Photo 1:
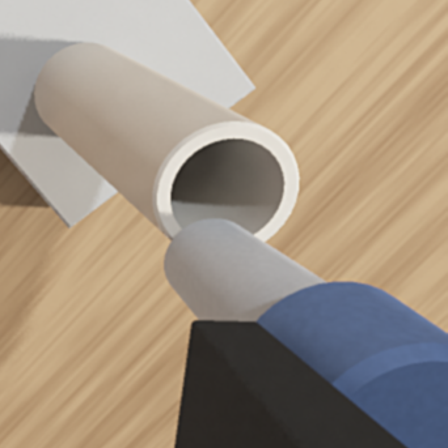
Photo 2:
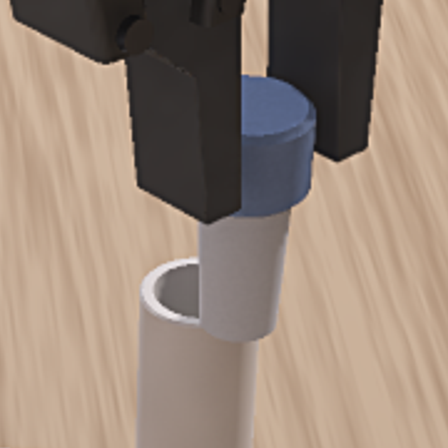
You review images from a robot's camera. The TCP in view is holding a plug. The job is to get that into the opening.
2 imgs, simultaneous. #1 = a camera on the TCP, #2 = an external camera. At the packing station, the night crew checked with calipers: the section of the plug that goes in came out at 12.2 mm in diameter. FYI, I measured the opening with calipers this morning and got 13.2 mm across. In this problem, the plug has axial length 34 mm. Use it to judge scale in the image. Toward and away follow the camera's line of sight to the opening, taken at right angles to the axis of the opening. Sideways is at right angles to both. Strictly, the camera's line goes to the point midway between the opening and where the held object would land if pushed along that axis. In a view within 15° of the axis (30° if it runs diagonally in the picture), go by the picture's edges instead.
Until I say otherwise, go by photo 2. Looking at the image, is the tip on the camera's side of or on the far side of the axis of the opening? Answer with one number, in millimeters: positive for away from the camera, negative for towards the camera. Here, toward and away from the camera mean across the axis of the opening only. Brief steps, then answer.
Photo 2: tip at (238, 319), opening at (200, 290)
Photo 1: tip at (208, 260), opening at (227, 192)
Let g be the gap along the axis, d the offset away from photo 2's camera, and s the offset to the right in photo 2
s ≈ 5.3 mm
In photo 2 it looks -3.7 mm out along the axis: 0.82 g + 0.57 d - 0.01 s = -3.7
In photo 1 it looks 7.6 mm across the axis (down is positive): -0.98 d + 0.21 s = 7.6
Solving: g = 0.2 mm, d = -6.6 mm
Answer: -6.6
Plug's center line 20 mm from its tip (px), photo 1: (311, 351)
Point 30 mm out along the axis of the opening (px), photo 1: (413, 323)
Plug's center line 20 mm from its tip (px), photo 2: (245, 195)
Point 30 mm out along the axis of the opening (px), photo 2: (208, 103)
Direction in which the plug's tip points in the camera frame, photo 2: [-0.04, 0.83, 0.56]
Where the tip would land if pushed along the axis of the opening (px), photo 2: (238, 320)
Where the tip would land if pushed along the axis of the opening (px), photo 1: (207, 259)
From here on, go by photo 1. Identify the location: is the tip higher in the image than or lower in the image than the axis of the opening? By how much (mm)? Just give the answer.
7.4 mm lower
